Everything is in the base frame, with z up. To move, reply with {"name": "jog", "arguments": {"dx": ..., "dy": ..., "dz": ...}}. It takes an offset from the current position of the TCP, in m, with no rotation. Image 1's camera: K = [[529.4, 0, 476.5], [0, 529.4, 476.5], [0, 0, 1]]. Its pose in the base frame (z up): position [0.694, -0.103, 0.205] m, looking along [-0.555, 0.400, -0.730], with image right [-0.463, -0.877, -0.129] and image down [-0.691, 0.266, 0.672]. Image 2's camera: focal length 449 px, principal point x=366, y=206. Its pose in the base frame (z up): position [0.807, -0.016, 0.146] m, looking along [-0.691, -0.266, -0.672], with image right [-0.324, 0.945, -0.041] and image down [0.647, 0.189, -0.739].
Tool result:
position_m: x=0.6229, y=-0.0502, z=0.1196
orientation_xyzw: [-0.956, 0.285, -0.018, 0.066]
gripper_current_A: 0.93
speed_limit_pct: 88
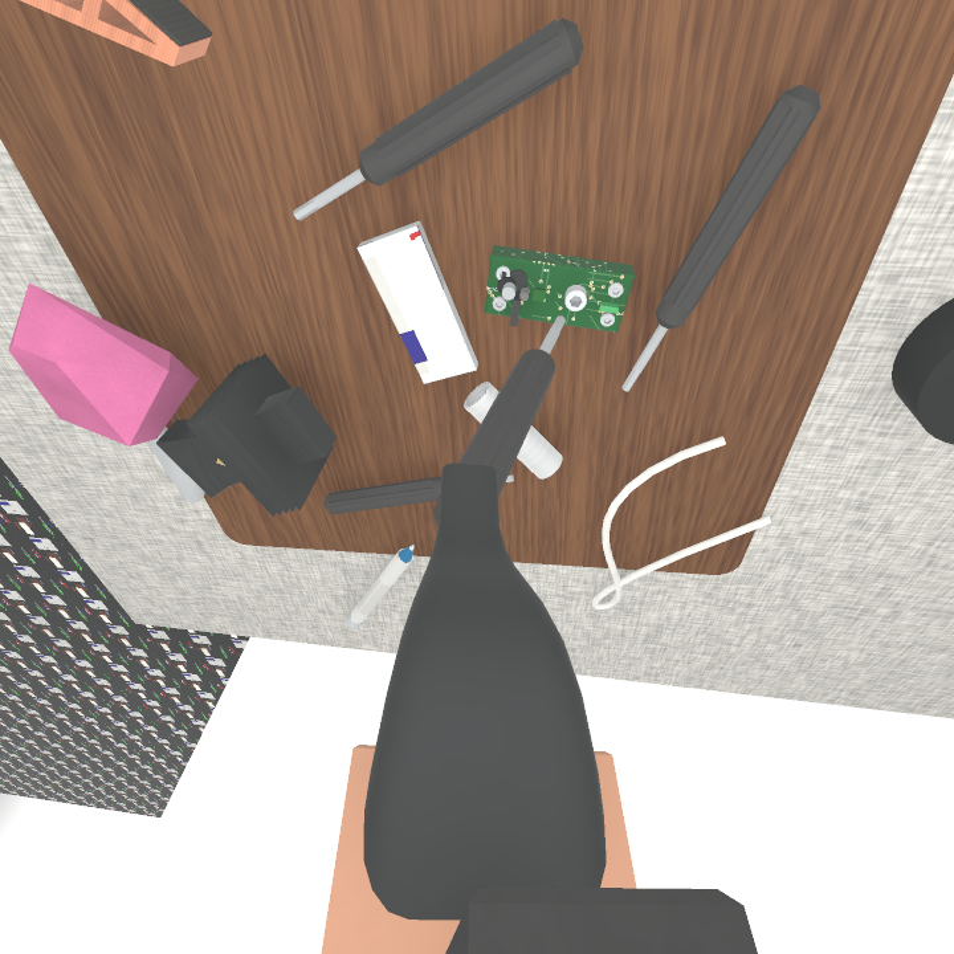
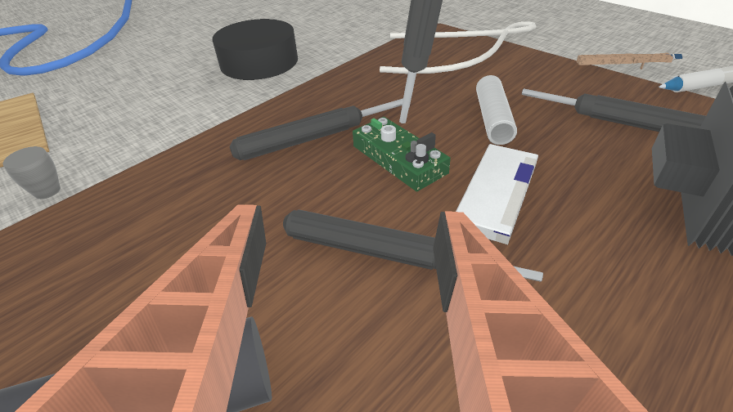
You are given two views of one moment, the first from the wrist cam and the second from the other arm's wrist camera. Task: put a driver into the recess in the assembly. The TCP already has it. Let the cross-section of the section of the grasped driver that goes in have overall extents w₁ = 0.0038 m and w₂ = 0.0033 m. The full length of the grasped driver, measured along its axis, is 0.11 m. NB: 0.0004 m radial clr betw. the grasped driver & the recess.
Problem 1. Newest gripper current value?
0.93 A
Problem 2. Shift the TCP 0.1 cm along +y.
{"name": "jog", "arguments": {"dx": 0.0000, "dy": 0.0010, "dz": 0.0000}}
